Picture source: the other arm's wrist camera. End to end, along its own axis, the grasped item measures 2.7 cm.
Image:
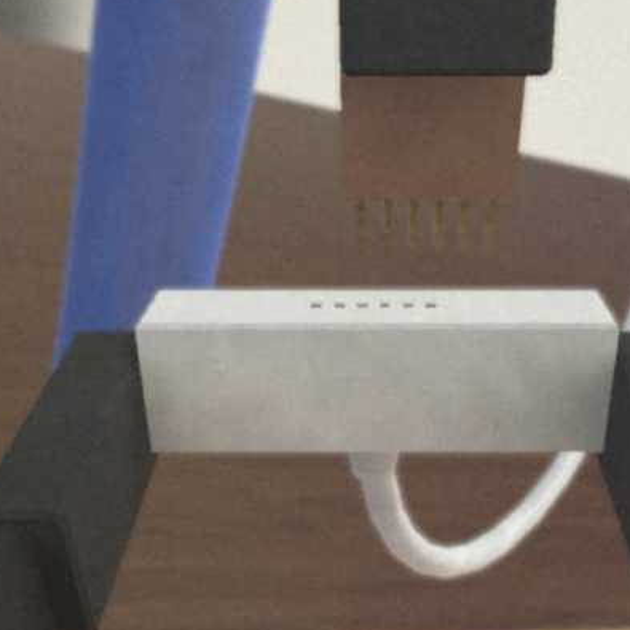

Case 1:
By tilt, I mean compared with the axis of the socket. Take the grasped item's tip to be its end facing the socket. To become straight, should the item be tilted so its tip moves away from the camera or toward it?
It should be tilted so its tip moves toward the camera.
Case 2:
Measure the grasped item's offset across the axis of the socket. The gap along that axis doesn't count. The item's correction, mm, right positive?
-5 mm
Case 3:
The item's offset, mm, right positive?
5 mm
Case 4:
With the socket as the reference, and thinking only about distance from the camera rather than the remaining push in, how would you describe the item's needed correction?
Further from the camera
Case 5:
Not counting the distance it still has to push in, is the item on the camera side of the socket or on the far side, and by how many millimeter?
On the camera side, 6 mm.
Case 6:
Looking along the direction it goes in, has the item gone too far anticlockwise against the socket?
Yes
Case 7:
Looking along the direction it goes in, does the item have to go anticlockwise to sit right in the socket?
No
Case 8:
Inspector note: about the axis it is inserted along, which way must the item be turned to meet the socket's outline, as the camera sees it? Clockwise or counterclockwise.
clockwise
